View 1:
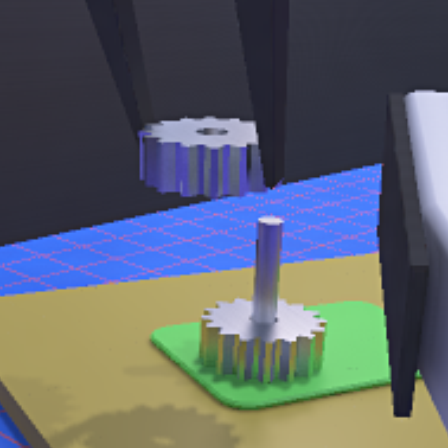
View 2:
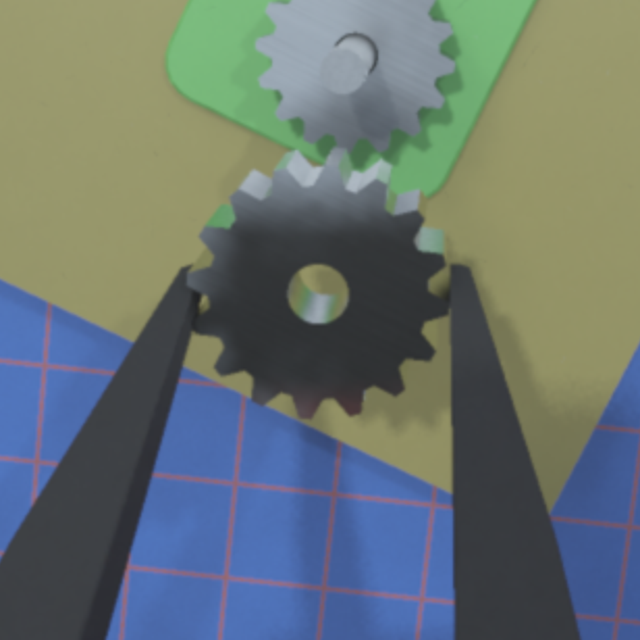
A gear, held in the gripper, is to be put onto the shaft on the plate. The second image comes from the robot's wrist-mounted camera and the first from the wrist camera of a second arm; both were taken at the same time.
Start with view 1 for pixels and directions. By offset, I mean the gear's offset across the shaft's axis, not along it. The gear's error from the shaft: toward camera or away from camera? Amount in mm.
Toward camera, 22 mm.
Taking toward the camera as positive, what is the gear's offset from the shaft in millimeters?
22 mm
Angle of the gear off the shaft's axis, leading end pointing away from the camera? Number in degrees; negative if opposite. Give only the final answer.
+1
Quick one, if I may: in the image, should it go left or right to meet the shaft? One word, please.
right
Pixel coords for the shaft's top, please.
[270, 220]
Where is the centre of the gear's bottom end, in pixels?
[211, 179]
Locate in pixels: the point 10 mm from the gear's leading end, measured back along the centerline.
[211, 141]
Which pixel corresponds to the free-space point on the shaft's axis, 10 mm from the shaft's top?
[273, 185]
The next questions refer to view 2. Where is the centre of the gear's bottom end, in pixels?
[327, 268]
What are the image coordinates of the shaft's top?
[342, 71]
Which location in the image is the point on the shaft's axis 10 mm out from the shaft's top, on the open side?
[337, 77]
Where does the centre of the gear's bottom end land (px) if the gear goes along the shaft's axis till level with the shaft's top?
[336, 242]
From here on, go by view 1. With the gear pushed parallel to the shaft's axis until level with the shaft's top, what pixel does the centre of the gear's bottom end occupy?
[208, 239]
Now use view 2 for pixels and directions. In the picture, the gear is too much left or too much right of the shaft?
Too much left
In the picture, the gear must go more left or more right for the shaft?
More right
